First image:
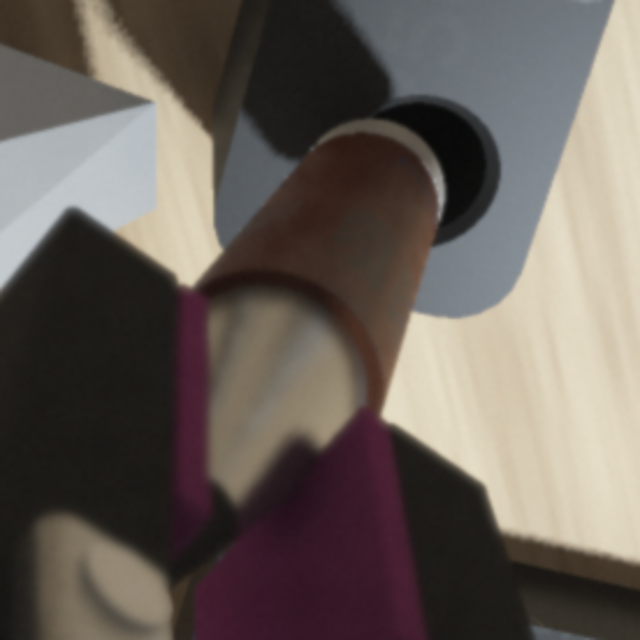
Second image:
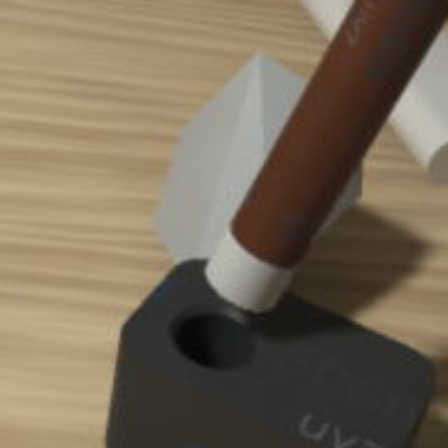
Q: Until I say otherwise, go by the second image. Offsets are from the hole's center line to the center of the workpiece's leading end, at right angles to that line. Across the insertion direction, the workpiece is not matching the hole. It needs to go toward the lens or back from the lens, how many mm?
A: Toward the lens, 6.4 mm.
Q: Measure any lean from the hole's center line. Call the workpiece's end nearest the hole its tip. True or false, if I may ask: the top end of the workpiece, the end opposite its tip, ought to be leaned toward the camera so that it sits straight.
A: True
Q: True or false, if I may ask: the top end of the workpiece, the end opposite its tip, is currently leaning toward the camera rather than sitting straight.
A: False
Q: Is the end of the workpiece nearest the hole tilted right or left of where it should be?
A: left
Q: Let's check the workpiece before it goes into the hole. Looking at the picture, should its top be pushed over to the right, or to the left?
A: Left
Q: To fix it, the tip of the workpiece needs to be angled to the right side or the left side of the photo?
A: It needs to be angled to the right side.
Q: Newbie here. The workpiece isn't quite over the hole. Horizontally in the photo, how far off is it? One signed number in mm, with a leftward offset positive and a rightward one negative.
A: -2.6 mm
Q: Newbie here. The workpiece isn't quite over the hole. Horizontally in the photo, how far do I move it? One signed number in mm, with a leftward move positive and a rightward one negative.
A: +2.6 mm
